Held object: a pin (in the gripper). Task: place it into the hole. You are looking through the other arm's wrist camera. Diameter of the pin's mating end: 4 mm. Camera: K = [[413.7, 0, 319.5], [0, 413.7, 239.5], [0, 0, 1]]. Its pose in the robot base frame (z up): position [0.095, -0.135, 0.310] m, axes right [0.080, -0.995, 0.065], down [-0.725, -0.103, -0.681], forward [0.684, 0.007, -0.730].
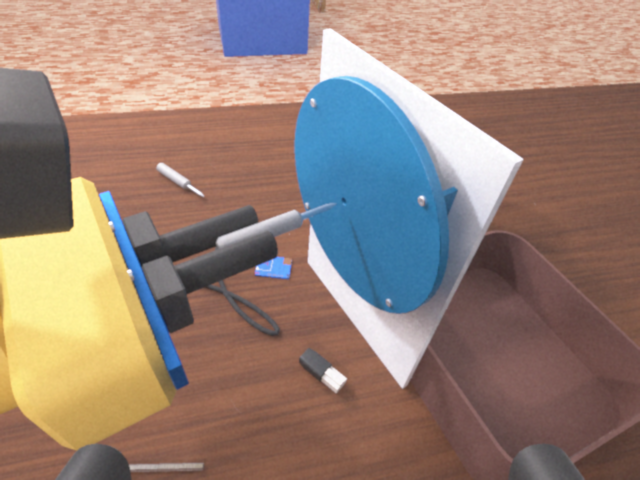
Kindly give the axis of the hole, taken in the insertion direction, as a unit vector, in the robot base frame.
[0.59, -0.81, 0.00]
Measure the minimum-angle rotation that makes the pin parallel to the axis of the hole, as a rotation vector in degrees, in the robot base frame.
[0, 0, 0]
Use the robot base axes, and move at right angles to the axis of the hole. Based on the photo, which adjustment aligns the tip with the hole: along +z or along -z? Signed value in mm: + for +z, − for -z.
0.0
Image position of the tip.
(336, 203)
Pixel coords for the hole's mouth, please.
(344, 201)
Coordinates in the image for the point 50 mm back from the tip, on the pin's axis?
(264, 231)
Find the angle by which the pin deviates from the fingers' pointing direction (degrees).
0°
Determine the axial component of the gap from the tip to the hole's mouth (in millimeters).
5.3 mm
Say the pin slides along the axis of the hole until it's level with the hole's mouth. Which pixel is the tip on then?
(343, 201)
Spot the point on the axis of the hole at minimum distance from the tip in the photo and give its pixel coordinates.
(336, 204)
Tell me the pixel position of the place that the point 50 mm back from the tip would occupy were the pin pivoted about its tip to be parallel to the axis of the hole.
(264, 230)
